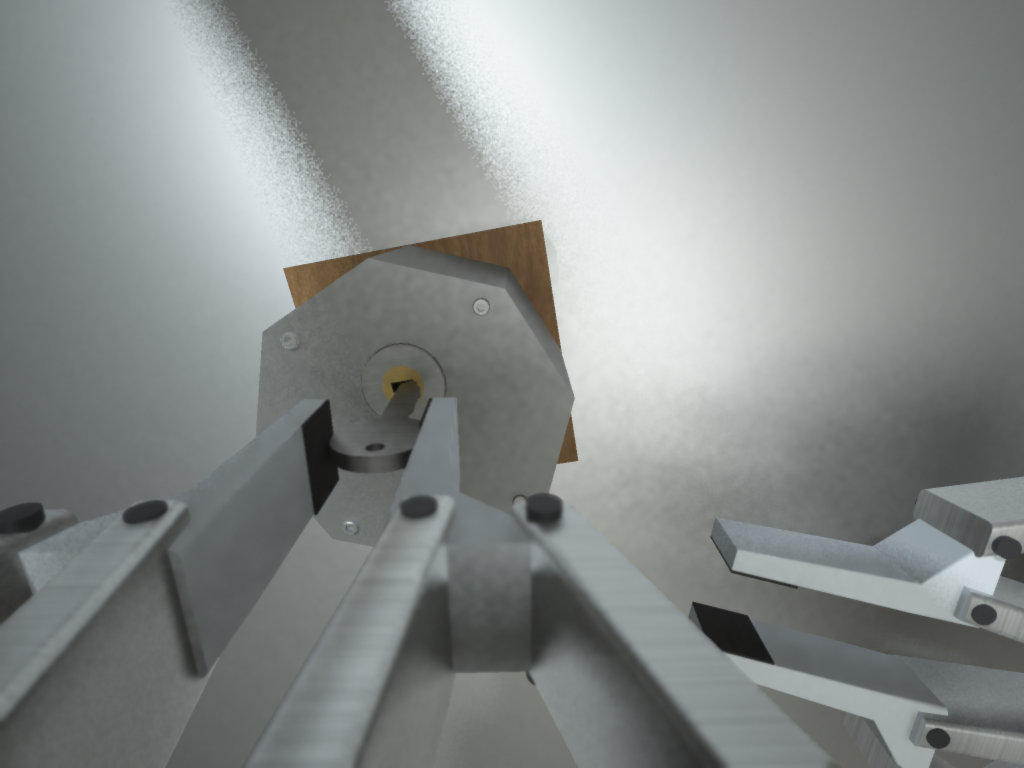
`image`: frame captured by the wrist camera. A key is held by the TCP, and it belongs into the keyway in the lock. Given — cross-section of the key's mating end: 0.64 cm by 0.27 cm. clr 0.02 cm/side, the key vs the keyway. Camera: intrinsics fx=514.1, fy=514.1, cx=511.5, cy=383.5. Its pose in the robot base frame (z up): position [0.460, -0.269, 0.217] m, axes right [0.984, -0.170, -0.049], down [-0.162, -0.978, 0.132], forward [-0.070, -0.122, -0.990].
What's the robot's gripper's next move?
Turn the key 10° counterclockwise, as seen from its tail end. Move the key 3.1 mm left. Then slide it straight in.
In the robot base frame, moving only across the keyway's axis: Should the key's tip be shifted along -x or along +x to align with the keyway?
-x
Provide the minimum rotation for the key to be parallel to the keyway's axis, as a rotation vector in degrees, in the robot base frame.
[1, -2, 0]
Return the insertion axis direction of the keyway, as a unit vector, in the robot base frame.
[0.00, 0.19, -0.98]
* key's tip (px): (413, 385)
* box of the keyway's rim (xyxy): [390, 379, 415, 392]
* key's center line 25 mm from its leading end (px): (397, 416)
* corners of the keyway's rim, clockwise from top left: (390, 382), (413, 379), (415, 388), (393, 392)
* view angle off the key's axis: 20°
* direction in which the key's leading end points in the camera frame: [-0.02, -0.30, 0.95]
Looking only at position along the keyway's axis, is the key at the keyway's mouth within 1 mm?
yes
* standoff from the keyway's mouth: 0.2 mm
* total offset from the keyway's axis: 3.2 mm
